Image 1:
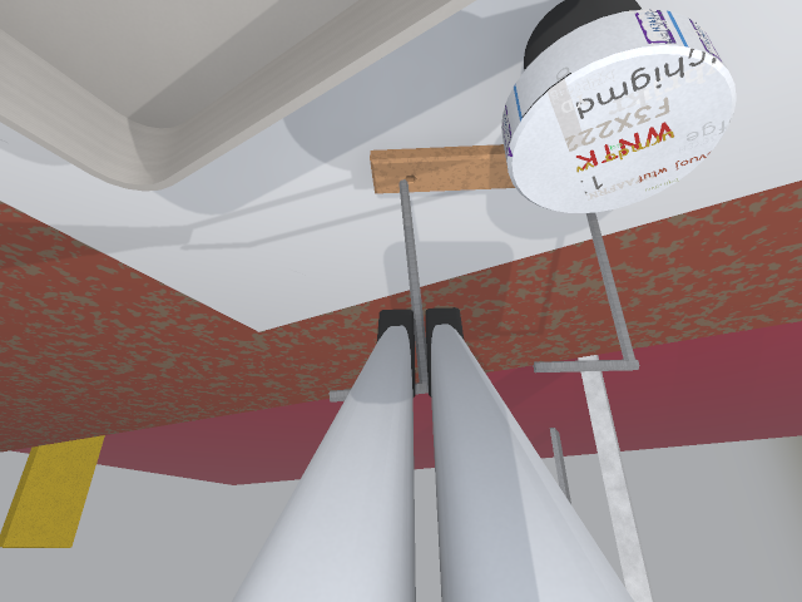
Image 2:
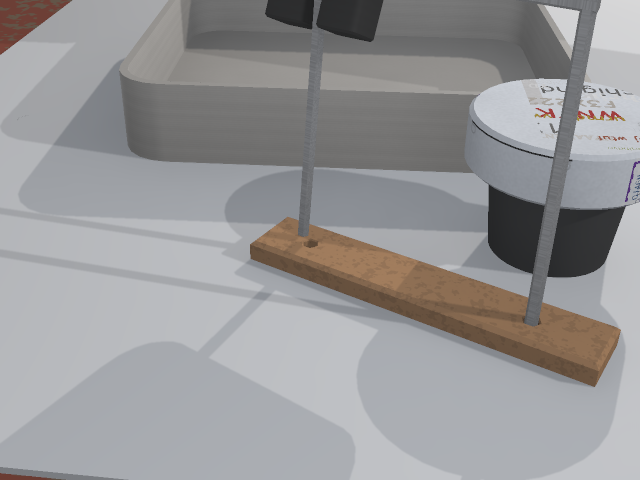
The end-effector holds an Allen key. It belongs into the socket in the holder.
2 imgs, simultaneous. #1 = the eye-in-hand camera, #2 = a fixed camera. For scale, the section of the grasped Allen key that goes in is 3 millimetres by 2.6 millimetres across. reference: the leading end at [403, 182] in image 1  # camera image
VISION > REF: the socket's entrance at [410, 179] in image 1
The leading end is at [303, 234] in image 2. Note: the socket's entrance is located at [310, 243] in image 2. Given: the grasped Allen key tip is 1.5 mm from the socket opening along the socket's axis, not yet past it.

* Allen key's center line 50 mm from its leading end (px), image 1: [417, 314]
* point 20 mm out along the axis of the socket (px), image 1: [411, 226]
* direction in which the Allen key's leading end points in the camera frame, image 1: [-0.08, -0.87, 0.49]
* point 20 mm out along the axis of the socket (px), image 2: [310, 169]
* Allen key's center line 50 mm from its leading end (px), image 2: [317, 37]
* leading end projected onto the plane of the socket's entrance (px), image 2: [303, 239]
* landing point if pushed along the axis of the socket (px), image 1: [403, 178]
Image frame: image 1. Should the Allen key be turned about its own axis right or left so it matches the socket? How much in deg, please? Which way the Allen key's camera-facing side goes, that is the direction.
0°
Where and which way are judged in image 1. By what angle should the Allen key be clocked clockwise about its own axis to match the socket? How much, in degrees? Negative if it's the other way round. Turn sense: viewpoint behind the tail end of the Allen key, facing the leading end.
0
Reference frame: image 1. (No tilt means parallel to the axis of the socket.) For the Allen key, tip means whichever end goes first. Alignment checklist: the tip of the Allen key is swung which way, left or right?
left
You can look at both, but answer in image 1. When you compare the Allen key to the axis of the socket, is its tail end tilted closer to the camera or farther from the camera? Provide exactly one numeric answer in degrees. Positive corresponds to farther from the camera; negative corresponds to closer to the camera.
0
